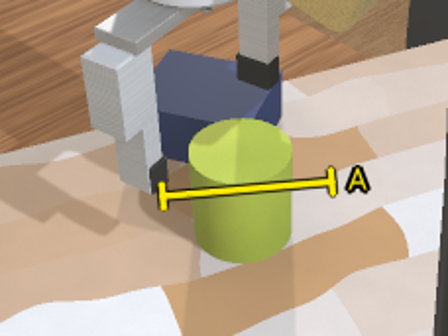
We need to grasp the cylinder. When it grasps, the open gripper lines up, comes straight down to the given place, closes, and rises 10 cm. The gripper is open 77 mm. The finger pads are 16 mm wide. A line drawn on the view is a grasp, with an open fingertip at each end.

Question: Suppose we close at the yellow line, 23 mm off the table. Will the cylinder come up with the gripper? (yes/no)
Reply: yes
